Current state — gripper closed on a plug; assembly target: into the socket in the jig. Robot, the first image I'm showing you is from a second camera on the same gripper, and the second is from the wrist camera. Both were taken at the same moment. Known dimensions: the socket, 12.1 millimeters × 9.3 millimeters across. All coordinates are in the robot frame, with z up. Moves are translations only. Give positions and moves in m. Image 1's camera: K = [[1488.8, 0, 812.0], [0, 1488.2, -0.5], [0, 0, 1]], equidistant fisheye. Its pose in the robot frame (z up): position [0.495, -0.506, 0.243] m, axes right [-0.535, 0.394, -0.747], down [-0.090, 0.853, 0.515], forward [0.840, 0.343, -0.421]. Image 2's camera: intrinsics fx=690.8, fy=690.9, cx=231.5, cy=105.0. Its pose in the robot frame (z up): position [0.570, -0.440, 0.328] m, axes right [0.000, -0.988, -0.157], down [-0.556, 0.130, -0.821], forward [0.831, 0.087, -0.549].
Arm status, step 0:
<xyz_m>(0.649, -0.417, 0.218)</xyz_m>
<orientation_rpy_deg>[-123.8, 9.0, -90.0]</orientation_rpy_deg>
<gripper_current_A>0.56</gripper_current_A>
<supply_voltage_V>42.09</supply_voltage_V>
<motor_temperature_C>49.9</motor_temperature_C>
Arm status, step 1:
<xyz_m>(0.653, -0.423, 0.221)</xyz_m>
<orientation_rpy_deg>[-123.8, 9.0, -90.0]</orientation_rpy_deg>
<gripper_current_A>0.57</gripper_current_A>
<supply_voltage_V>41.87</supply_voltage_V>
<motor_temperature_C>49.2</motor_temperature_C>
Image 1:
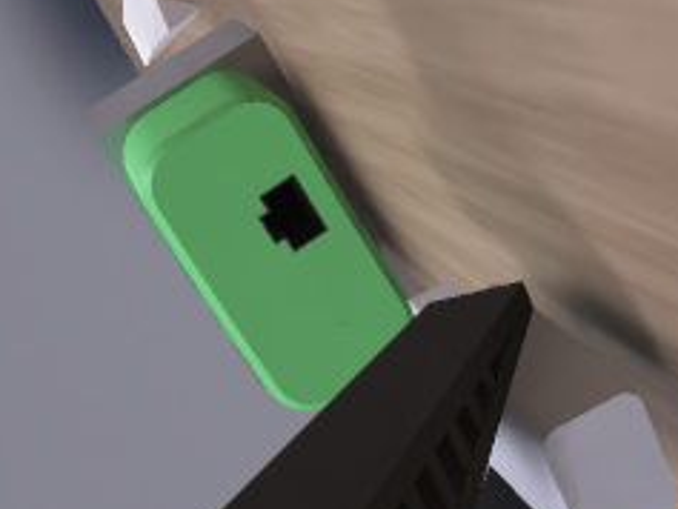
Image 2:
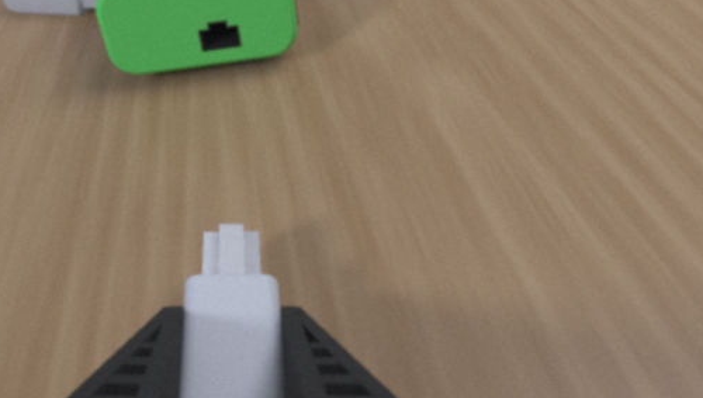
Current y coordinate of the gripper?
-0.423 m

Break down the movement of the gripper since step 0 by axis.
(0.004, -0.006, 0.003)

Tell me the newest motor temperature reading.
49.2 C

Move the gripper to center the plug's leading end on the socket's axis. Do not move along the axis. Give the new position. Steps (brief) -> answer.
Now at (0.653, -0.423, 0.221)
Move by (0.000, 0.003, 0.003)
x: 0.653 + 0.000 = 0.653
y: -0.423 + 0.003 = -0.420
z: 0.221 + 0.003 = 0.224
=> (0.653, -0.420, 0.224)
